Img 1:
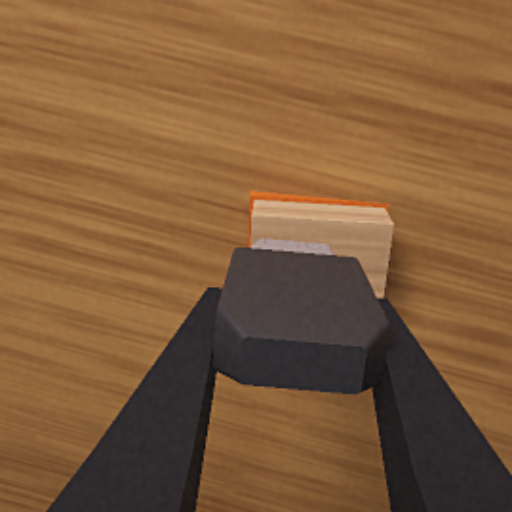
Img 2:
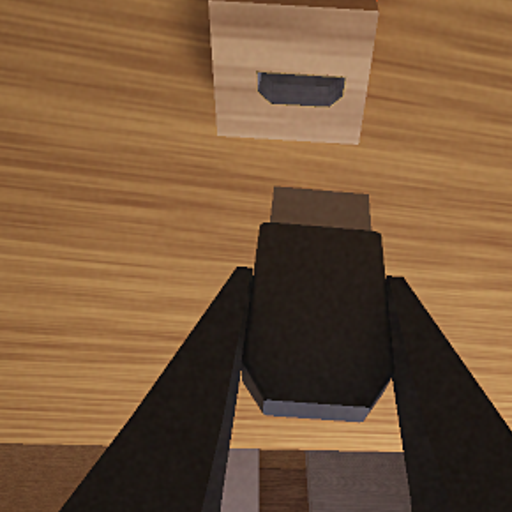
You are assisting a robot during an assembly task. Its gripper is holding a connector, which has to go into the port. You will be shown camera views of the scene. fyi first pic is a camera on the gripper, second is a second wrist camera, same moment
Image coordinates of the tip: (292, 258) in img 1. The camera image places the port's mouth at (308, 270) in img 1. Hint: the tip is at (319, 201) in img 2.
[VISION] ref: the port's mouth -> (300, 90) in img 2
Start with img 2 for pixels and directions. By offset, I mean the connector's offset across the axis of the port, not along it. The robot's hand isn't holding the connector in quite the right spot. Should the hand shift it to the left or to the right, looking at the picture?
It should shift it to the left.
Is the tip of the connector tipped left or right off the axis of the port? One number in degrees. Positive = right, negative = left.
0
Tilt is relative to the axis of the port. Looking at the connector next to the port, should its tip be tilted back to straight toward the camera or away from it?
Its tip should be tilted back away from the camera.
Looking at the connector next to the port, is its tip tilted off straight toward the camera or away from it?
Its tip is tilted off toward the camera.
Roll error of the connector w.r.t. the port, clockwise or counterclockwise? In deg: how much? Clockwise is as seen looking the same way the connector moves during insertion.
clockwise, 2 degrees
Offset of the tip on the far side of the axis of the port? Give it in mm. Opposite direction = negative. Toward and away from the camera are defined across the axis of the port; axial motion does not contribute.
+16.4
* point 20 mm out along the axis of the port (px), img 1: (312, 305)
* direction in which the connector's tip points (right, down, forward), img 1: [0.00, -0.19, 0.98]
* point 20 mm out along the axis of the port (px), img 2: (297, 130)
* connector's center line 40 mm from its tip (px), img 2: (316, 360)
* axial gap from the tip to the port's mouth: 26.5 mm
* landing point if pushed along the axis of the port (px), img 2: (319, 141)
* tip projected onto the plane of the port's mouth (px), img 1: (290, 218)
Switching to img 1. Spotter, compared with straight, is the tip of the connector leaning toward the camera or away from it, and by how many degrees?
Away from the camera, 7°
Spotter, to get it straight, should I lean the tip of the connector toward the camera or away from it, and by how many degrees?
Toward the camera, 7°
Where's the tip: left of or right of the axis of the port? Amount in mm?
left, 4.1 mm
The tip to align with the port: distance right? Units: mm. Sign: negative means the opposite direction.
+4.1
